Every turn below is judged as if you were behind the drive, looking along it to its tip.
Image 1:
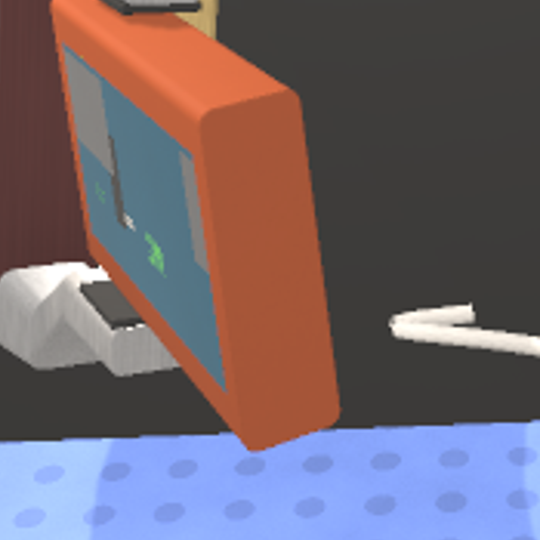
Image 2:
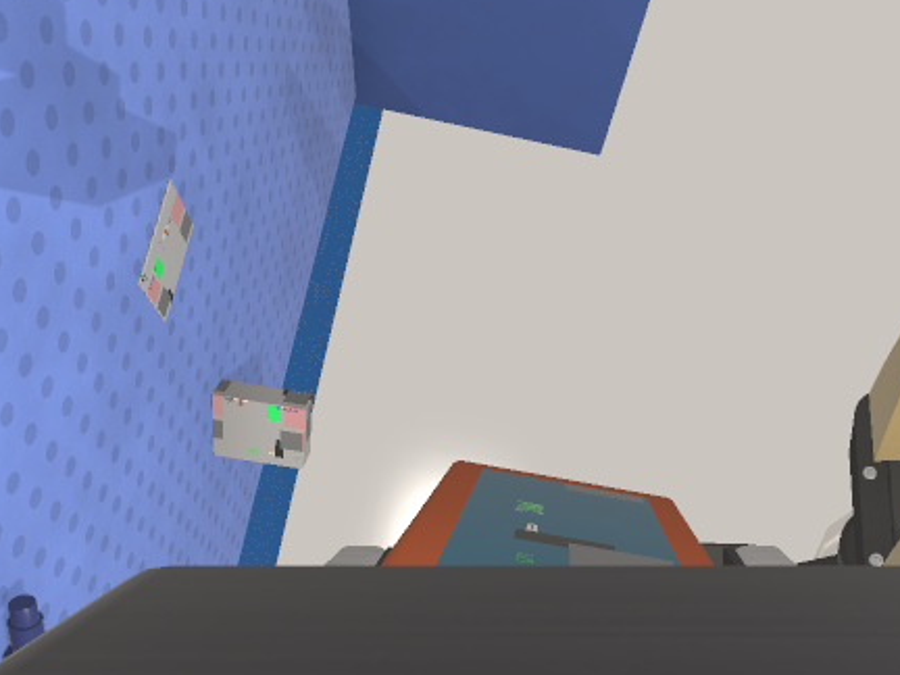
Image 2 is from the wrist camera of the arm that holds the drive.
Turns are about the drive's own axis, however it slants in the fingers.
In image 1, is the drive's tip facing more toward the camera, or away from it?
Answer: toward
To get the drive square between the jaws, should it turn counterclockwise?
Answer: yes
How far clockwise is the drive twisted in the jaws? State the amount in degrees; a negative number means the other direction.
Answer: 10
